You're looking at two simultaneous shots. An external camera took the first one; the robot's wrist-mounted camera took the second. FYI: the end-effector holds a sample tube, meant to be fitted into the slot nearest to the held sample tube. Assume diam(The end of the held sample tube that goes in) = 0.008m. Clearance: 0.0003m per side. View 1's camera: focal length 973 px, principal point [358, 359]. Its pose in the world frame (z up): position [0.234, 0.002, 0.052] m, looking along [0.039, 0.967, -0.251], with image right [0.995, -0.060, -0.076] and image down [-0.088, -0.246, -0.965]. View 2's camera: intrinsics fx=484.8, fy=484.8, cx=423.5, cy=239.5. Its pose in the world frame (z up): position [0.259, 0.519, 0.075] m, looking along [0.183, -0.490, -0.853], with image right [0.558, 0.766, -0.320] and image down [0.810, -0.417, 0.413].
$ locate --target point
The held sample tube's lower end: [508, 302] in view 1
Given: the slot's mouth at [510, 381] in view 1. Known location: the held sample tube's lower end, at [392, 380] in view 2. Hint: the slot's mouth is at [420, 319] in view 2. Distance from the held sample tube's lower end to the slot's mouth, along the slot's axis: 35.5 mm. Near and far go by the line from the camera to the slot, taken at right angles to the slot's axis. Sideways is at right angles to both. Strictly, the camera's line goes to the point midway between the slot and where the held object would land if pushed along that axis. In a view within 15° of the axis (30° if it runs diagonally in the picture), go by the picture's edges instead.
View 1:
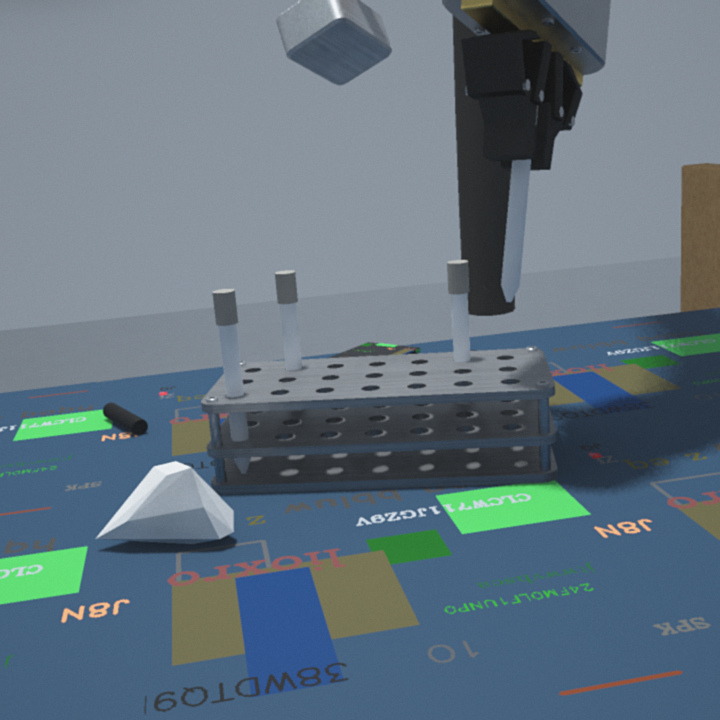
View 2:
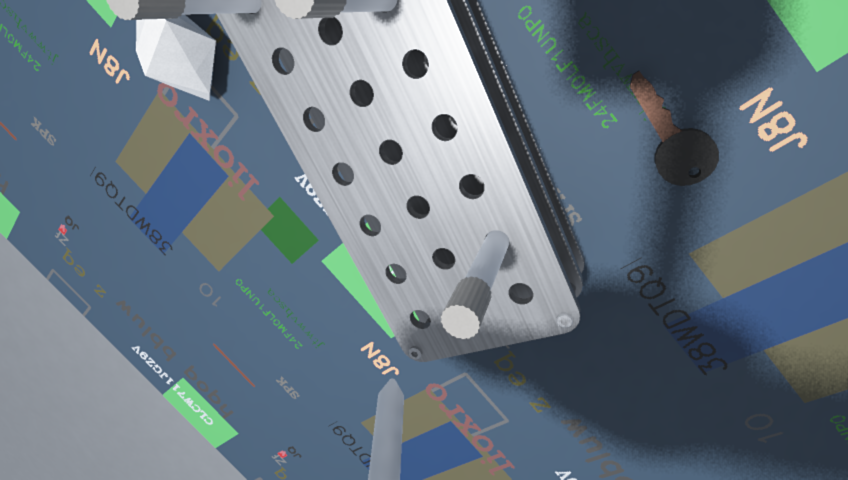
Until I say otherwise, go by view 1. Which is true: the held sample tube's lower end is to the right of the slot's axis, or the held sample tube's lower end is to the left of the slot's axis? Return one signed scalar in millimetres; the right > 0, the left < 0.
1
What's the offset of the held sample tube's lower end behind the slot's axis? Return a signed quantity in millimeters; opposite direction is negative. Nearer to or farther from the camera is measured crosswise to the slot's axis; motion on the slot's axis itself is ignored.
3
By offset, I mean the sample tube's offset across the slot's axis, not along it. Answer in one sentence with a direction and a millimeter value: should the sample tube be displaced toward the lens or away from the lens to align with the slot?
It should be displaced 3 mm toward the lens.
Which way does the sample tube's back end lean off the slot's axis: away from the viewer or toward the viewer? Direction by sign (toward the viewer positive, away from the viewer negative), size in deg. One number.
-17
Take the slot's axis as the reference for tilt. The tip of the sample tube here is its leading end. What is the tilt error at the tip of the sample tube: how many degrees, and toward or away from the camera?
17° toward the camera
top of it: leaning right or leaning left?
right
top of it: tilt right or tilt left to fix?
left
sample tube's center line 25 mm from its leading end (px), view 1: [514, 245]
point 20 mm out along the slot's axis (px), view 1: [508, 337]
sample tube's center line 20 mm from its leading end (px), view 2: [388, 429]
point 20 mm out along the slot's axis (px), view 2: [401, 351]
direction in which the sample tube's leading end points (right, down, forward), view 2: [0.00, -0.43, 0.90]
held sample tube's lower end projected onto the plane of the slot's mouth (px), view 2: [427, 319]
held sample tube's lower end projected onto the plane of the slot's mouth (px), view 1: [511, 379]
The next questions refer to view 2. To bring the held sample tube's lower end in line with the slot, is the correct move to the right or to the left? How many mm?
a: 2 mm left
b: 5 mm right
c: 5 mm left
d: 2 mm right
a
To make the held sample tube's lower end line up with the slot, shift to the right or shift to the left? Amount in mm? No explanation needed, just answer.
2 mm left
